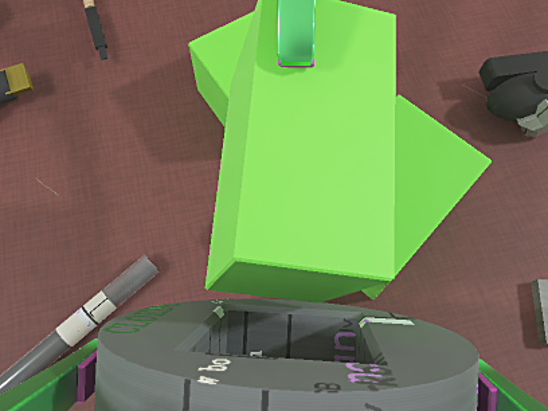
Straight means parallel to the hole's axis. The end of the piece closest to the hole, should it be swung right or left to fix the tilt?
It should be swung right.
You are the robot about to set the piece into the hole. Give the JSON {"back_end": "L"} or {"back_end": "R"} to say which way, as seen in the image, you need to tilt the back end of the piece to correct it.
{"back_end": "L"}
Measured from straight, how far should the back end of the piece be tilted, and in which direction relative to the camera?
17°, toward the camera
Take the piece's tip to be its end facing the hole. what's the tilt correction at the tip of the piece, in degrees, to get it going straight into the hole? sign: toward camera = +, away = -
-17°
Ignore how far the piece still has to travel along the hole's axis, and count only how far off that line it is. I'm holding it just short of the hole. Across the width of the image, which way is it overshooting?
To the left.
